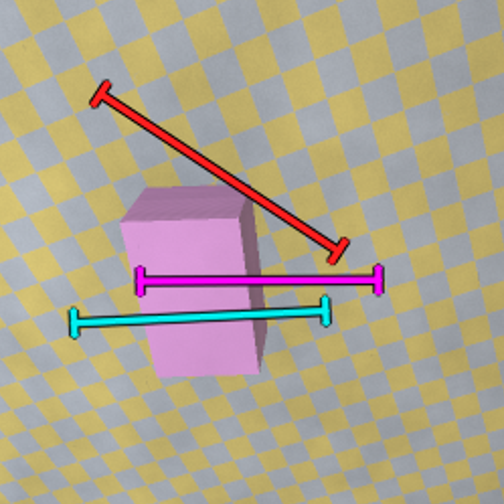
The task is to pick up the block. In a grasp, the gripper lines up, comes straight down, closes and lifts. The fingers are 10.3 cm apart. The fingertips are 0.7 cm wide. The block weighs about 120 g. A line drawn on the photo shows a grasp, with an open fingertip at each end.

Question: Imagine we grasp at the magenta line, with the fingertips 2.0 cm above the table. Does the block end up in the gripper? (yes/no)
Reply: yes
